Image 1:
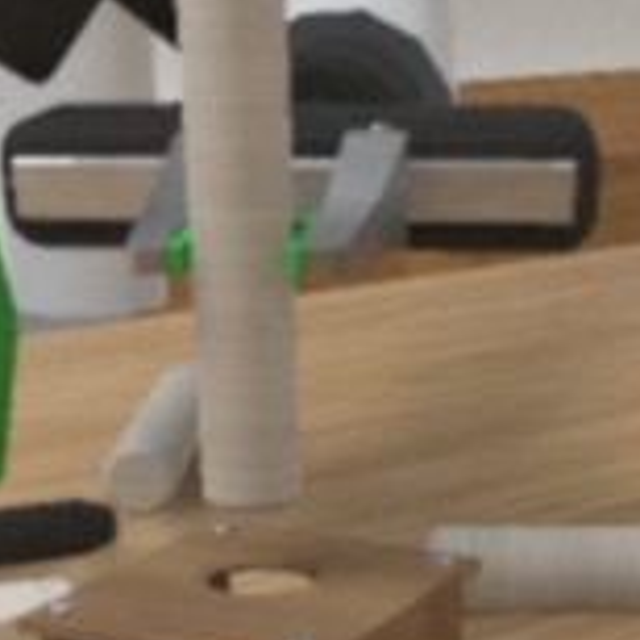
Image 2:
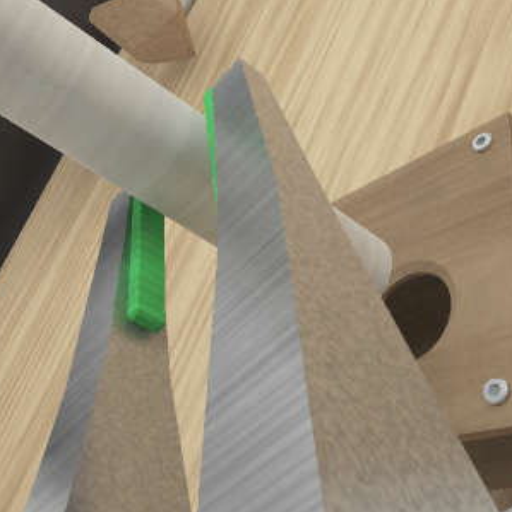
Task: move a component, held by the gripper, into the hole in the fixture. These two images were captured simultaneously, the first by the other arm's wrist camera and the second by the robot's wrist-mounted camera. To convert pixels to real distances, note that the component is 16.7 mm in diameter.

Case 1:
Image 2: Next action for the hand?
It's lined up and straight, so push it straight in.
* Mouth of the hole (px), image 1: [260, 573]
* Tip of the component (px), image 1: [253, 502]
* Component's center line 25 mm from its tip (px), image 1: [246, 353]
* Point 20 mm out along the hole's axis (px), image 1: [256, 458]
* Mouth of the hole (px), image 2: [403, 314]
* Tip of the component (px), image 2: [361, 282]
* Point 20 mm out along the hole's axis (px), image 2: [328, 266]
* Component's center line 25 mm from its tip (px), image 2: [258, 215]
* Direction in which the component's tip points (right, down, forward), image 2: [0.78, 0.50, 0.38]
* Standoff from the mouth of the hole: 12.5 mm
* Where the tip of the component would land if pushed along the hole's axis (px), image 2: [407, 312]
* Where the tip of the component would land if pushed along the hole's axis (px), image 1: [255, 573]

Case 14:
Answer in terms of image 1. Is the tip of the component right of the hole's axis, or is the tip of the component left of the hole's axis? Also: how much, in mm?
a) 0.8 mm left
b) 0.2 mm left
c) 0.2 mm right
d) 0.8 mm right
a

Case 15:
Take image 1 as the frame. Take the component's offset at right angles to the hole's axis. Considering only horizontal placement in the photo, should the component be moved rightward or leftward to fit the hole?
It should be moved rightward.
